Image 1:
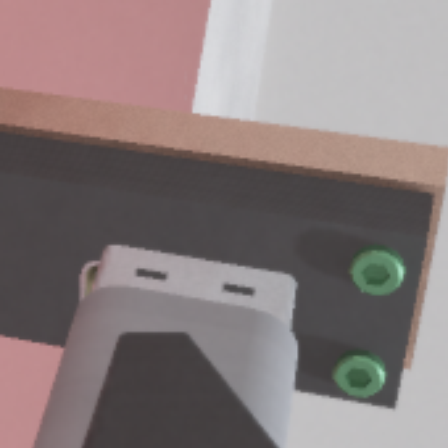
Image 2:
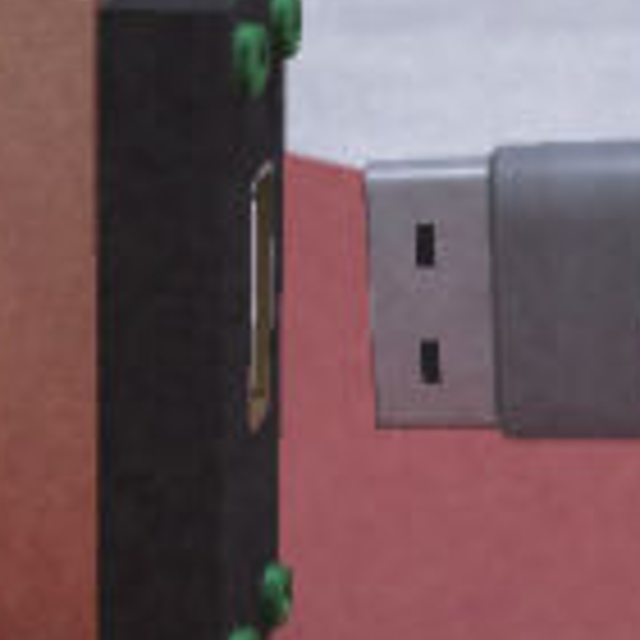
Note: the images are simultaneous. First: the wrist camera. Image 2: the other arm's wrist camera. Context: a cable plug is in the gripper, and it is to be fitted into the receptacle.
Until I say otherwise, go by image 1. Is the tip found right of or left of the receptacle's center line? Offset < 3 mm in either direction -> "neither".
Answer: neither
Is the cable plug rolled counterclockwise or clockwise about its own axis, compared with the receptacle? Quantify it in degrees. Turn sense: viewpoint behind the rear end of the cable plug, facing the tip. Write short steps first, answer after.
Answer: Across its tip, its midline runs from (101, 265) to (293, 299)
Matched to the receptacle, that would run from (101, 270) to (293, 294)
So it's rolled about 4° clockwise
=> clockwise, 4 deg
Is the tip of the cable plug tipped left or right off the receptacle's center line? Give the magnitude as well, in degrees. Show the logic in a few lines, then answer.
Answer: Tip at (196, 282)
10 mm back along its center line: (185, 331)
If it were straight, that would be at (179, 324)
The difference has a component of 7.8 px right
At about 8.33 px/mm, that's 7.8 / 8.33 = 0.9 mm
Its rear end leans asin(0.9 / 10) = 5° that way, so its tip points left
=> left, 5 deg
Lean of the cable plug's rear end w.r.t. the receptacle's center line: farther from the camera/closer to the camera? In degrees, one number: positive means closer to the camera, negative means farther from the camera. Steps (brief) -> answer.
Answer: Tip at (196, 282)
10 mm back along its center line: (185, 331)
If it were straight, that would be at (179, 324)
The difference has a component of 4.3 px farther from the camera
At about 6.72 px/mm, that's 4.3 / 6.72 = 0.6 mm
Its rear end leans asin(0.6 / 10) = 3° that way, so its tip points closer to the camera
=> -3
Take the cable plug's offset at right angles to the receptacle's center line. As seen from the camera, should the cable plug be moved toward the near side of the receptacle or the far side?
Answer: far
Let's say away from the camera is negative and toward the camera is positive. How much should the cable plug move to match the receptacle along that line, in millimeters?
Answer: -13.1 mm
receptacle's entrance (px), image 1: (172, 303)
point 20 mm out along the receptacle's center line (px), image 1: (139, 385)
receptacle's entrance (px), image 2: (260, 297)
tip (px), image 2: (373, 295)
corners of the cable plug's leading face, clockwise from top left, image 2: (370, 157), (382, 411), (375, 434), (363, 173)
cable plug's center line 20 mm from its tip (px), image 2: (604, 290)
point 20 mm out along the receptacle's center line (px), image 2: (470, 313)
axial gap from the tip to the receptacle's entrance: 12.7 mm
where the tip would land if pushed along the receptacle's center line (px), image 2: (234, 284)
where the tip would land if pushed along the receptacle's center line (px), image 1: (215, 233)
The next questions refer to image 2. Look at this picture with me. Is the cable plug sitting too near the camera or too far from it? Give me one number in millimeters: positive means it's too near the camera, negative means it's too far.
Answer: +13.2 mm
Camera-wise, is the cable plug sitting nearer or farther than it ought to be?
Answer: nearer
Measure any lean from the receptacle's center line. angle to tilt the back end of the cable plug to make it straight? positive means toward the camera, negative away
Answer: +3°
